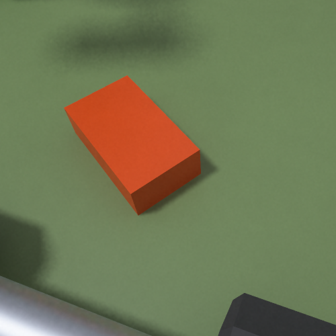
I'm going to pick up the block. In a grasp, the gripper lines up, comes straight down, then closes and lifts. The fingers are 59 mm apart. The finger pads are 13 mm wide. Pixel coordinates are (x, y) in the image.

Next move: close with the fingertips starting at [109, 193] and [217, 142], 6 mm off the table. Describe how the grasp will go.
It's held firmly, and lifts cleanly.
